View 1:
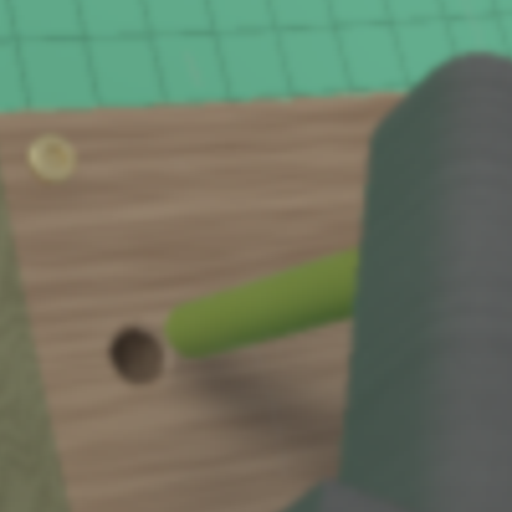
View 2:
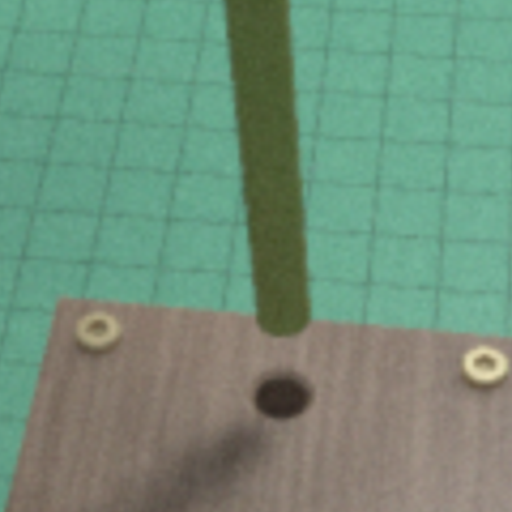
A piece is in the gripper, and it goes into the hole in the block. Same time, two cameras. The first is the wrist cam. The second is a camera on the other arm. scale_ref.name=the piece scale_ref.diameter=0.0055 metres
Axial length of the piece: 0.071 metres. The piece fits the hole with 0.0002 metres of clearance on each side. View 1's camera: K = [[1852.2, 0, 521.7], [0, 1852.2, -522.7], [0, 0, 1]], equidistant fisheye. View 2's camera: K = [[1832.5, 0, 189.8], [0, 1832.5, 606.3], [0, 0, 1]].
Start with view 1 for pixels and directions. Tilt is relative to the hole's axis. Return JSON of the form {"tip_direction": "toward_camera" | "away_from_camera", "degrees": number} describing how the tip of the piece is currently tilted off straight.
{"tip_direction": "away_from_camera", "degrees": 4}
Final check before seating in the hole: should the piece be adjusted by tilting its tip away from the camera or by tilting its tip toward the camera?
It should be adjusted by tilting its tip 4° toward the camera.
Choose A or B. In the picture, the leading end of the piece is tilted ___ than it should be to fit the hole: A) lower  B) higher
B
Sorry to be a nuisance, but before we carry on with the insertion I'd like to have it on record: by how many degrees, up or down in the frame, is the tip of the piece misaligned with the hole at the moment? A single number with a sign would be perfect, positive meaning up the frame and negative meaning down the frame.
+4°
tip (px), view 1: x=191, y=330
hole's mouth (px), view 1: x=140, y=355
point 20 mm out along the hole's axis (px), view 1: x=231, y=312
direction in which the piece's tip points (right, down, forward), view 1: [-0.55, 0.49, 0.67]
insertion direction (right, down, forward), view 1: [-0.57, 0.56, 0.60]
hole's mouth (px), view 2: x=281, y=394
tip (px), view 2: x=283, y=317
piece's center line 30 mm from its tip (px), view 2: x=261, y=64
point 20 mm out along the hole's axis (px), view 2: x=285, y=257
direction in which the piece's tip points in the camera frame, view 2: [0.10, 0.61, 0.79]
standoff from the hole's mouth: 11.7 mm
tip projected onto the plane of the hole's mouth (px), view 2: x=281, y=394
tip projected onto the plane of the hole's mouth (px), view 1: x=141, y=354
